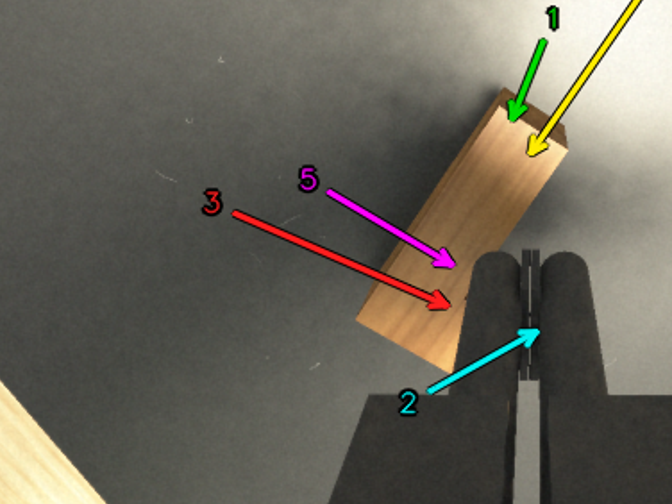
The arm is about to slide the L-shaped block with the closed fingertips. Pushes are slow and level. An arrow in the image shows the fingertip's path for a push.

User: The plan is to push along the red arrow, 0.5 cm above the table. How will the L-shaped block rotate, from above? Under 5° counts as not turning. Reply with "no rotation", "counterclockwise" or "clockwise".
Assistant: counterclockwise
